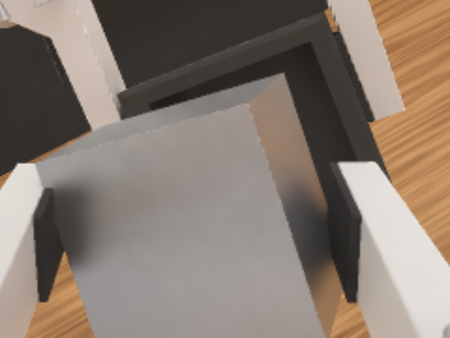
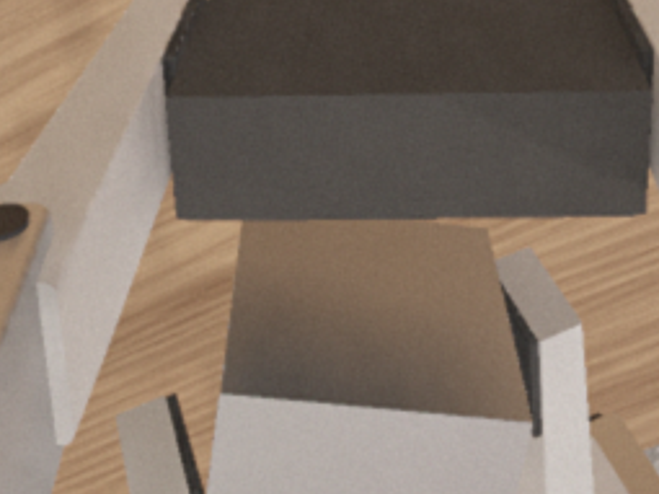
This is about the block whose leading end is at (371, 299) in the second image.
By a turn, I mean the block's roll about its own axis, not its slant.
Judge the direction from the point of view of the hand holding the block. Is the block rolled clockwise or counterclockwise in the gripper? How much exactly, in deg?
counterclockwise, 19 degrees
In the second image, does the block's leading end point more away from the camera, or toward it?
toward
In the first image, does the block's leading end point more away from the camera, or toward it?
away
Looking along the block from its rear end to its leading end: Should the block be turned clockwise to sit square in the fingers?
yes
